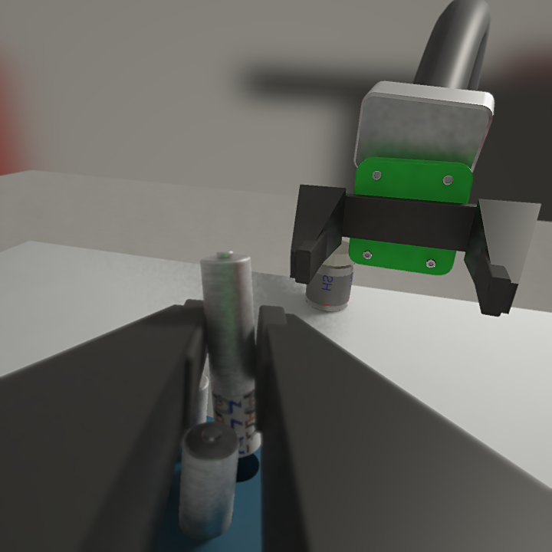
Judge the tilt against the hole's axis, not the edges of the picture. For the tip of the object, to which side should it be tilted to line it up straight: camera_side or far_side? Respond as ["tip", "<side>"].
["tip", "far_side"]

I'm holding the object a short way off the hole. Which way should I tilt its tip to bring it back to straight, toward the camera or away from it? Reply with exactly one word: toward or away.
away

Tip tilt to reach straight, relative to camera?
5° away from the camera.

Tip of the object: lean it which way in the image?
Left
